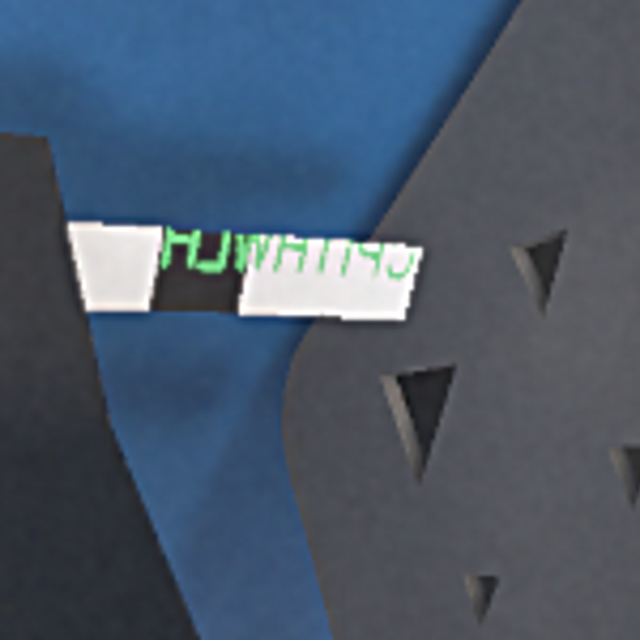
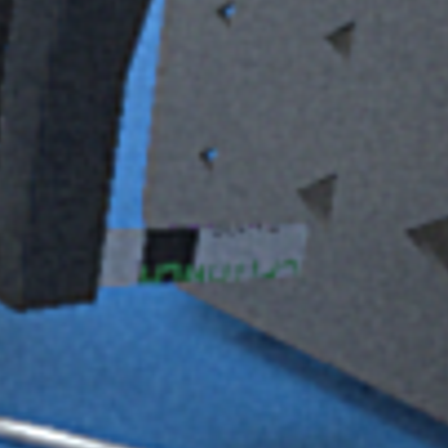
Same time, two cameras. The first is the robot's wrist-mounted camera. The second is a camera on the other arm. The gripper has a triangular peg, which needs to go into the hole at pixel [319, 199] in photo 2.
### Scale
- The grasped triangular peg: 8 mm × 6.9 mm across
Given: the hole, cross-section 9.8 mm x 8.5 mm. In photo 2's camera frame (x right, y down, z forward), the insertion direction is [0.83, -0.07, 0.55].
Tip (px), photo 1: (400, 275)
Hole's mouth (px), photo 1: (539, 264)
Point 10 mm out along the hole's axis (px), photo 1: (466, 256)
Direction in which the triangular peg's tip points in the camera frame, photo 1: [0.95, 0.02, 0.32]
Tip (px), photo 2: (294, 244)
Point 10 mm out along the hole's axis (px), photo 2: (271, 203)
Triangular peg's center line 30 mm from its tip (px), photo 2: (128, 251)
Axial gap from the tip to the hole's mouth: 12.1 mm
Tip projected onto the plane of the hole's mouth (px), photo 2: (352, 238)
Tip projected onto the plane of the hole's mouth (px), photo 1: (488, 283)

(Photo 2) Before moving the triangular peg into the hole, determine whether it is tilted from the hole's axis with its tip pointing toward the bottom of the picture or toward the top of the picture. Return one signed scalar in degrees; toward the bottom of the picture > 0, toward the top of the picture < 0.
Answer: +3

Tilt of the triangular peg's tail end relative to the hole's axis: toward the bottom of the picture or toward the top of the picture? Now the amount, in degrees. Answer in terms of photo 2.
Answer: Up, 3 degrees

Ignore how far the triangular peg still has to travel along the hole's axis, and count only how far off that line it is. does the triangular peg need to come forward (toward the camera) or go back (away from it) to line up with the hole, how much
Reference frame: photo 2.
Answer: back, 6.2 mm

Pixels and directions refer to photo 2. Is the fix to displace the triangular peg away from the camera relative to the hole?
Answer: Yes
